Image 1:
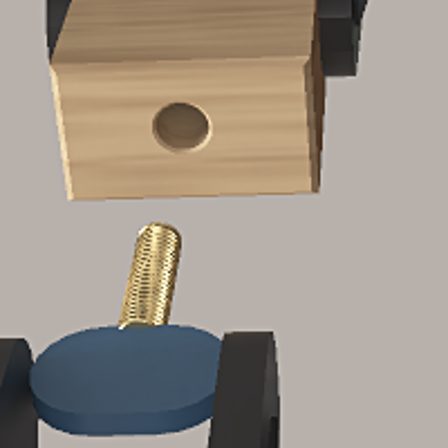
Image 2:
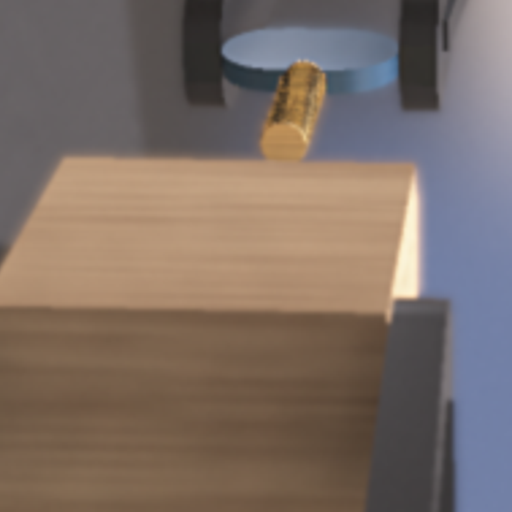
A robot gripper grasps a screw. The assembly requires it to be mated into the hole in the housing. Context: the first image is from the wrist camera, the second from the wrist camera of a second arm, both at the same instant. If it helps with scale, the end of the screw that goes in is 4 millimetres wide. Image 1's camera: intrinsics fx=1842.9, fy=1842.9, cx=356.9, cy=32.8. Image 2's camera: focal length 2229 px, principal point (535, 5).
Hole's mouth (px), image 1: (182, 128)
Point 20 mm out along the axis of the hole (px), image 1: (158, 245)
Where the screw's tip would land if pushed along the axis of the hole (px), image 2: (248, 246)
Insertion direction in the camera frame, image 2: [-0.02, 0.32, -0.95]
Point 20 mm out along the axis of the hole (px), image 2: (284, 141)
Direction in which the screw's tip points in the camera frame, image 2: [-0.02, 0.32, -0.95]
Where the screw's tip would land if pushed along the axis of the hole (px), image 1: (182, 128)
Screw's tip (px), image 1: (159, 240)
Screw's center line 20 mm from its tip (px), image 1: (131, 385)
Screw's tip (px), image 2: (283, 144)
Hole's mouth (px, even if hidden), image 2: (248, 246)
